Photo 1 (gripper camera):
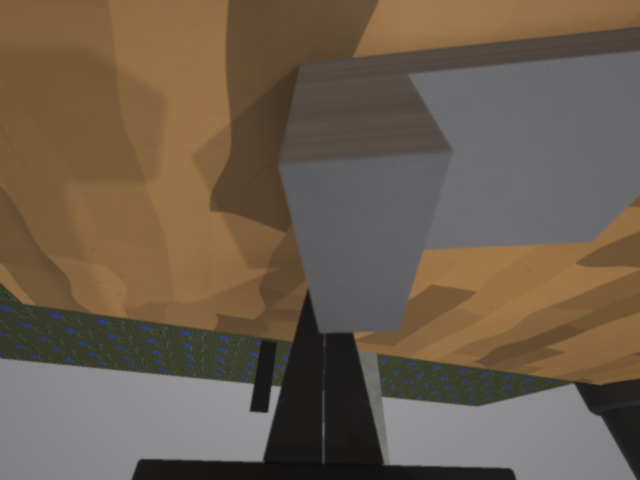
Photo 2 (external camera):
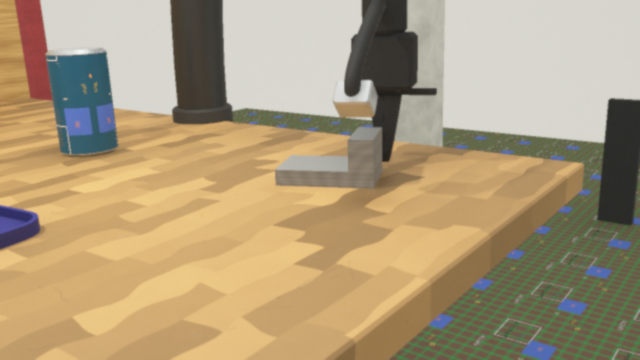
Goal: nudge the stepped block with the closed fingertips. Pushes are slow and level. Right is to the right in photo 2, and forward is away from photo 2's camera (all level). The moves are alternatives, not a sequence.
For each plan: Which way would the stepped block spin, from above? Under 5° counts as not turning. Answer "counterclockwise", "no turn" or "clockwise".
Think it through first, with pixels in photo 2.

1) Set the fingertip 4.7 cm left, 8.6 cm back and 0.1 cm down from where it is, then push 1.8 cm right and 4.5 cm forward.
Center of mass: (341, 163)
Path: (341, 187) to (358, 173)
Looking along the push, its line passes 1.6 cm right of the center of mass.
Pushing on the right turns it counterclockwise.
Answer: counterclockwise

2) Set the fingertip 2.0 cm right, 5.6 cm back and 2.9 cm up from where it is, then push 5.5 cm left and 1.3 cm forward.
Center of mass: (341, 163)
Path: (413, 144) to (352, 143)
Looking along the push, its line passes 0.1 cm left of the center of mass.
That leaves almost no lever to turn it.
Answer: no turn
